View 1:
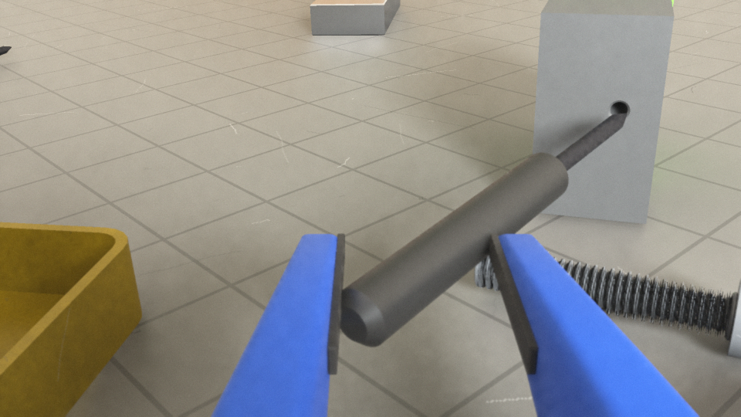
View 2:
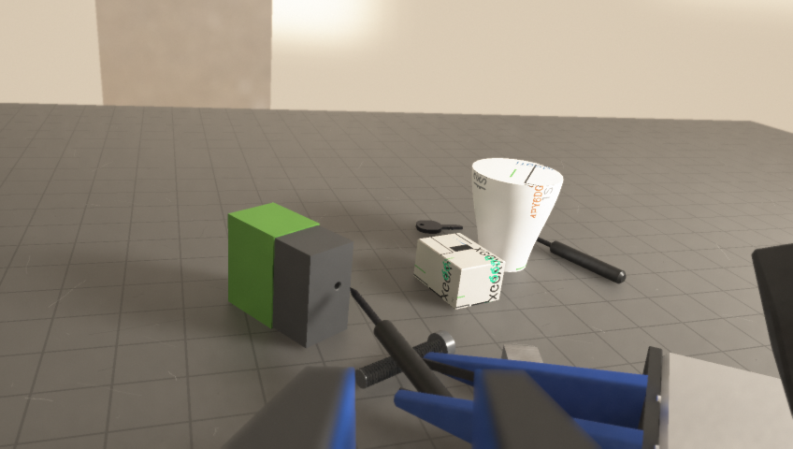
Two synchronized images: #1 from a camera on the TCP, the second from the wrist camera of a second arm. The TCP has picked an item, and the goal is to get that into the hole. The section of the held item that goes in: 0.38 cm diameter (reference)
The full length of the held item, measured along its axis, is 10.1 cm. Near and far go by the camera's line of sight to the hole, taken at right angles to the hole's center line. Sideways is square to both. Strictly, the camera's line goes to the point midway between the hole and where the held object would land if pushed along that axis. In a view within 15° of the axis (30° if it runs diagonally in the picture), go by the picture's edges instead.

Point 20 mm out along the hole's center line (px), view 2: (364, 300)
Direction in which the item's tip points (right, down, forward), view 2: [-0.45, -0.42, 0.79]
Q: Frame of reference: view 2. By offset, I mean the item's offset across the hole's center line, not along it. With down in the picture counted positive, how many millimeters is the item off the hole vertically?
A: -2 mm
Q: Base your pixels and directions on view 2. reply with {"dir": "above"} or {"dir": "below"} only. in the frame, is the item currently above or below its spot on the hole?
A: {"dir": "above"}
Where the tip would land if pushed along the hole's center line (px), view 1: (626, 104)
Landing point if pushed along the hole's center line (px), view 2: (340, 282)
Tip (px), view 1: (626, 114)
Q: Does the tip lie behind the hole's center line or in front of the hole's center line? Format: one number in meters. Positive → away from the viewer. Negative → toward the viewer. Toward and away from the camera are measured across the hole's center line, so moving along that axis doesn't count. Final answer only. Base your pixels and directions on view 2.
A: 0.000
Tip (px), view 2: (350, 287)
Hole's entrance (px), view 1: (618, 110)
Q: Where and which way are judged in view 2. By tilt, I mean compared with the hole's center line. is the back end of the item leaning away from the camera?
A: no
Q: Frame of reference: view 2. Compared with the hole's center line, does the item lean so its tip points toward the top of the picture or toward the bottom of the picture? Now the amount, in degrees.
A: Up, 15 deg
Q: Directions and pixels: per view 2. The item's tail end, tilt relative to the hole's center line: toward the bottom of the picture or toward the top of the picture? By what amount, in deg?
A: Down, 15 deg
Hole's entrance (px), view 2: (337, 286)
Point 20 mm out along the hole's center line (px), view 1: (615, 138)
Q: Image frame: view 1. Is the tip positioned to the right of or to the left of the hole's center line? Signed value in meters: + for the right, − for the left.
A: 0.002
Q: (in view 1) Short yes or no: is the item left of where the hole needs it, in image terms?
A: No
